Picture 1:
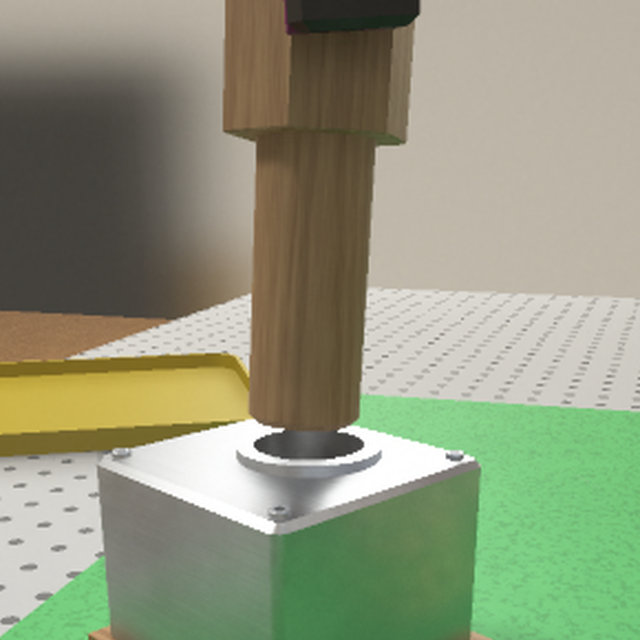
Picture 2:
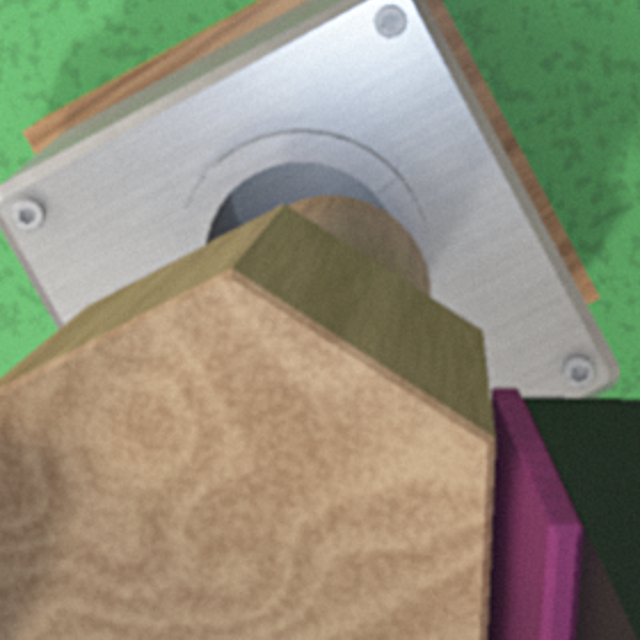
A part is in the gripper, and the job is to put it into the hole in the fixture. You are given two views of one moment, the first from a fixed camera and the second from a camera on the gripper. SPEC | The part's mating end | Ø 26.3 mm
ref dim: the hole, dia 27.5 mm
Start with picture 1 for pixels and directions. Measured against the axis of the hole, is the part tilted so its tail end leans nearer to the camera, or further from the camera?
further

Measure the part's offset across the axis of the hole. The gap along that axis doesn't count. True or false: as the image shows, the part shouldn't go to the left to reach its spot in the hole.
True

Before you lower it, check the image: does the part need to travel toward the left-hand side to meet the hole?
No

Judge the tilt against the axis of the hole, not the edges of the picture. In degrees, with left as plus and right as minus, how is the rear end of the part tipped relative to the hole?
-3°

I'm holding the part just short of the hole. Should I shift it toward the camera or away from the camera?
I should shift it away from the camera.

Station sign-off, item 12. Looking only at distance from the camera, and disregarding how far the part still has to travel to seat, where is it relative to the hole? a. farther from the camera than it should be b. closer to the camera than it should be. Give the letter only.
b

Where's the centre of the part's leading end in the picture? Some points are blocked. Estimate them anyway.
[303, 422]

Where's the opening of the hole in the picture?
[309, 443]

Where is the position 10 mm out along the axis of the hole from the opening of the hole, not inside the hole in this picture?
[308, 403]

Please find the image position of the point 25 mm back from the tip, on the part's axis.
[308, 315]

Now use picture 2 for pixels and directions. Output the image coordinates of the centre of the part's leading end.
[334, 289]

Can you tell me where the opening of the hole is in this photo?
[302, 257]

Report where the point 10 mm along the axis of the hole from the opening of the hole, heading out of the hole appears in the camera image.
[299, 276]

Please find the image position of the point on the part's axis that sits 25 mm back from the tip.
[316, 332]

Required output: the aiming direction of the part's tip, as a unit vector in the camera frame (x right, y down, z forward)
[0.14, -0.06, 0.99]

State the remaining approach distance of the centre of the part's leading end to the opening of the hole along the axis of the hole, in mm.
6.7 mm

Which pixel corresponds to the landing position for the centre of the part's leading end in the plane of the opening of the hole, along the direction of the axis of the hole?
[334, 276]

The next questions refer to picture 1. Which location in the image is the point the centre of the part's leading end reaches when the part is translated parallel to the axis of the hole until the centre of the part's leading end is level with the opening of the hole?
[303, 449]

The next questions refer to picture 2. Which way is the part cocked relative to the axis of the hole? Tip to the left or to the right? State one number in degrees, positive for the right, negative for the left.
5
